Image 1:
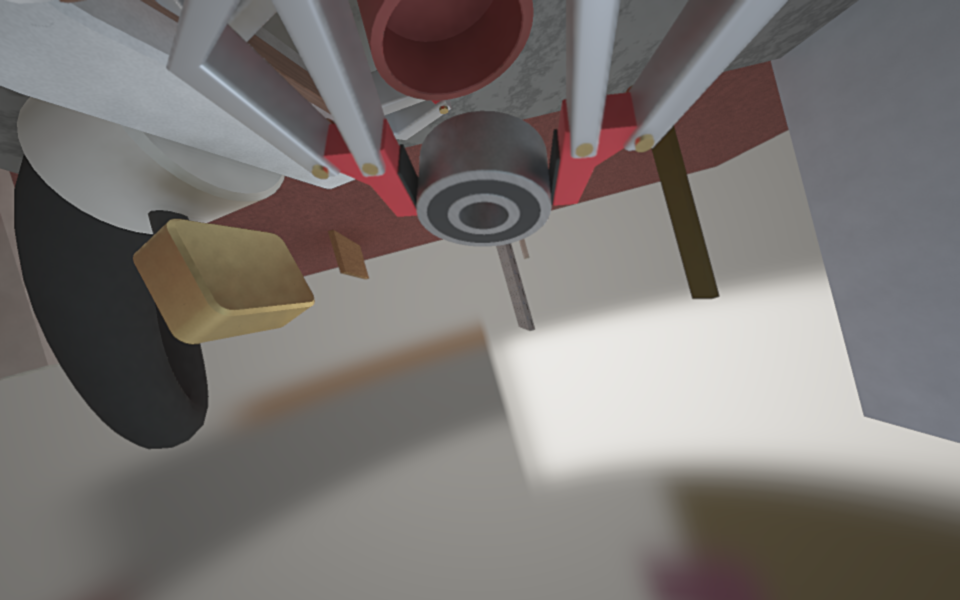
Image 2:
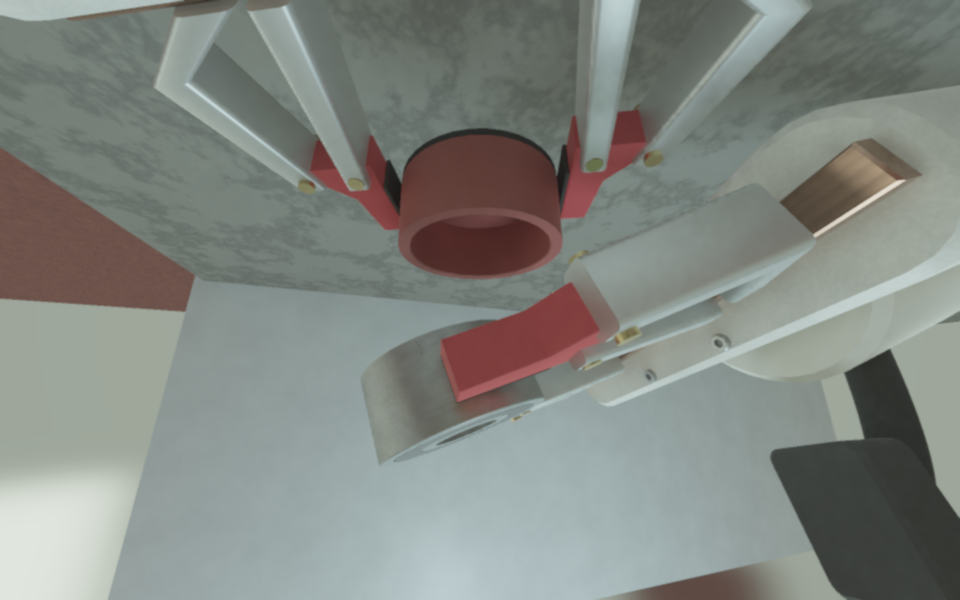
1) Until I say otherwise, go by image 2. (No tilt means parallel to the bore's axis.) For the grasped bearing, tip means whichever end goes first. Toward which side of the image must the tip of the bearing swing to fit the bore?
Right
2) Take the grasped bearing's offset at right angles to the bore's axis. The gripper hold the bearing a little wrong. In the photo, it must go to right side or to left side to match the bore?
Right side
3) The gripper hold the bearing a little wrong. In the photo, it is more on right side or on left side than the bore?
Left side
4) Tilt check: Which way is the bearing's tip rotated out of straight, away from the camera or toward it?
The tip is rotated 11° away from the camera.
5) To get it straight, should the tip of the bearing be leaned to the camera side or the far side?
Lean it 11° to the camera side.
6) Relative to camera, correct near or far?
Far
